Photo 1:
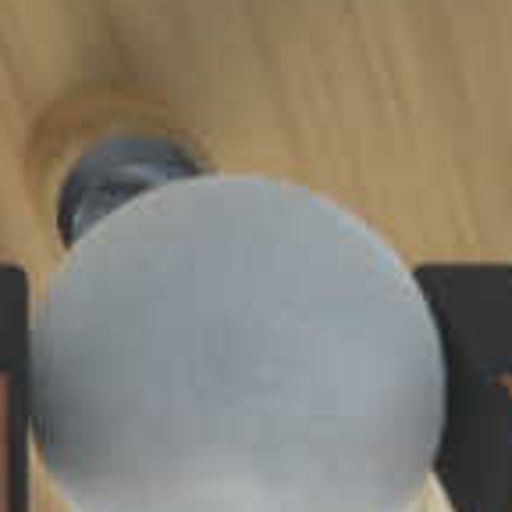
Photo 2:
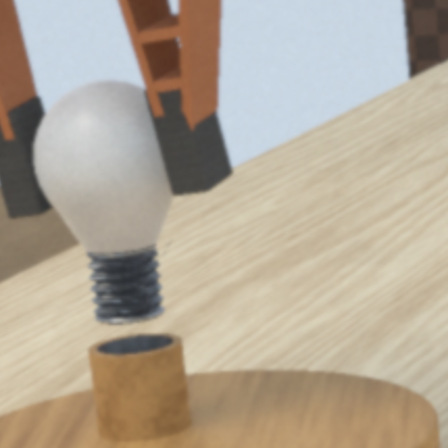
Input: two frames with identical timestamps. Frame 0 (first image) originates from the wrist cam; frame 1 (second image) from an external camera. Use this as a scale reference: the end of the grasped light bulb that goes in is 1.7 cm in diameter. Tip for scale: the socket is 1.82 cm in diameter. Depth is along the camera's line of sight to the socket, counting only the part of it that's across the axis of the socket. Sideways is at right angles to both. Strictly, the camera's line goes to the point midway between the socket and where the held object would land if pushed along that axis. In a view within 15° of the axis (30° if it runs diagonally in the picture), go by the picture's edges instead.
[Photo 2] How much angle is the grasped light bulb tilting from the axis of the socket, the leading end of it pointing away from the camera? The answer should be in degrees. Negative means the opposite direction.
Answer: 0
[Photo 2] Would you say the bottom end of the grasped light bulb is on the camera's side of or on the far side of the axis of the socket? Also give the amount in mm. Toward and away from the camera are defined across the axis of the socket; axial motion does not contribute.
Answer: 0 mm
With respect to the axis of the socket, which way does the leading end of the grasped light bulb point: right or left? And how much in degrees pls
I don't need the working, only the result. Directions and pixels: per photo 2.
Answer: 0 degrees
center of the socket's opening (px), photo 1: (132,209)
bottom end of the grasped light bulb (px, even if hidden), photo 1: (142,231)
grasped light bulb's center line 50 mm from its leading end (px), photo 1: (272,454)
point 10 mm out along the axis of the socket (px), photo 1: (150,238)
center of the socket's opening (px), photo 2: (135,344)
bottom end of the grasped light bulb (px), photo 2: (130,316)
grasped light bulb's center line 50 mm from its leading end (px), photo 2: (103,102)
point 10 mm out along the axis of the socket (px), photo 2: (130,303)
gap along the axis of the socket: 7 mm
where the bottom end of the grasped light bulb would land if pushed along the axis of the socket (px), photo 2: (133,345)
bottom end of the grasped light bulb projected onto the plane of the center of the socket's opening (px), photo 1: (130,212)
